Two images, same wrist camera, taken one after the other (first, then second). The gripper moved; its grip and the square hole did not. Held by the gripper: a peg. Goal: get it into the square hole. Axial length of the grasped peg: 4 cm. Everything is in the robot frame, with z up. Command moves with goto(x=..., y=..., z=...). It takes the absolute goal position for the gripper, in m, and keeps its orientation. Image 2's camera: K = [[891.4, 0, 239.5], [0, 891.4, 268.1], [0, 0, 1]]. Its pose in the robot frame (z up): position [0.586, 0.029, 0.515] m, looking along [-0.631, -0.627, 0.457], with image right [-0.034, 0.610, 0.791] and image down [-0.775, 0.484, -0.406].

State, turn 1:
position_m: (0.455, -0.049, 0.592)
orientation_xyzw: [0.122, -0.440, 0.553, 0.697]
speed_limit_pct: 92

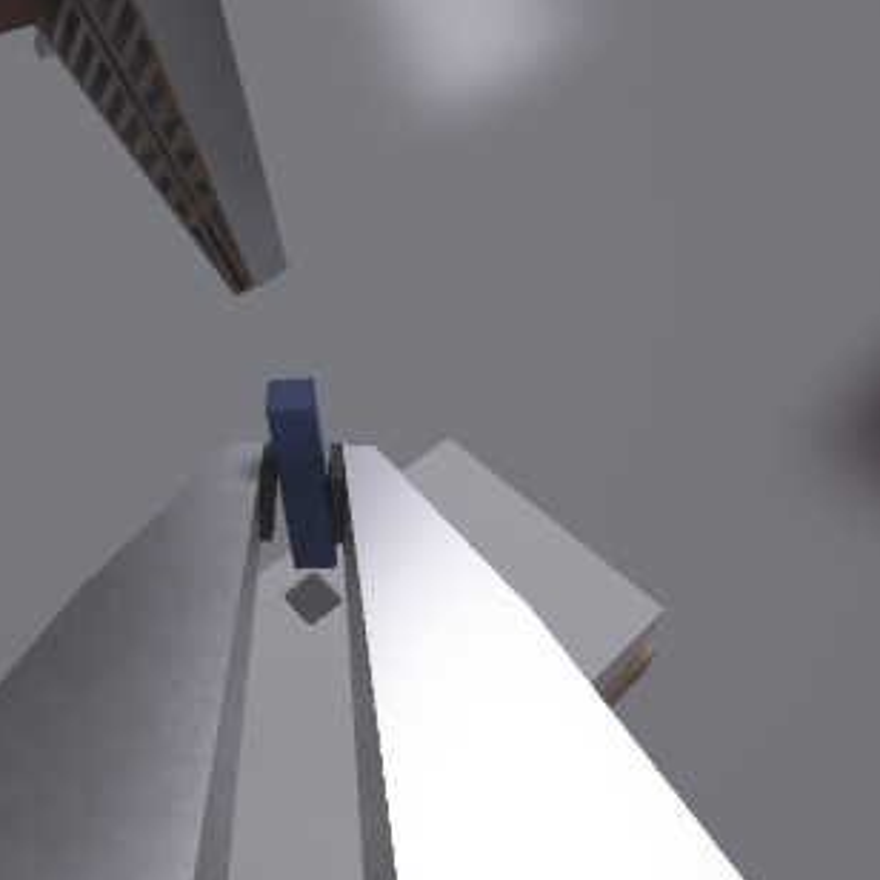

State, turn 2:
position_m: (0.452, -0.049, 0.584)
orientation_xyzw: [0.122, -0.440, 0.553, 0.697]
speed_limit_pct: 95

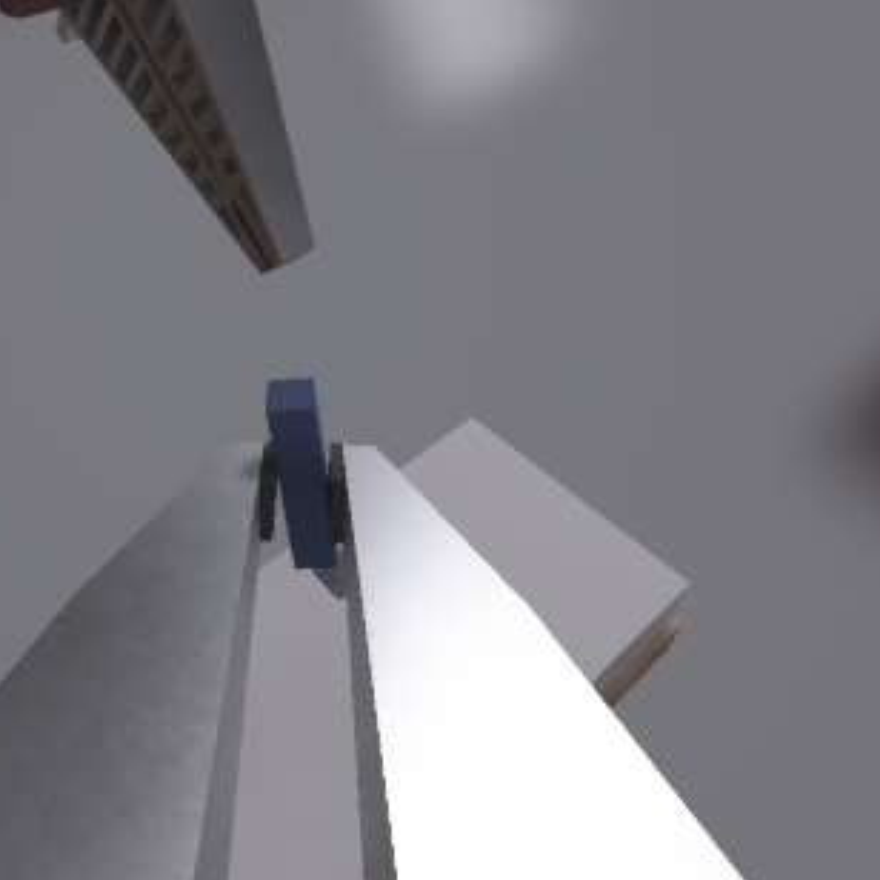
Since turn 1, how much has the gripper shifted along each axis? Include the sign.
(-0.003, 0.000, -0.008)

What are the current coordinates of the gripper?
(0.452, -0.049, 0.584)

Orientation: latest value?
[0.122, -0.440, 0.553, 0.697]

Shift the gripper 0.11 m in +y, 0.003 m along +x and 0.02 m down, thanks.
goto(x=0.455, y=0.061, z=0.564)
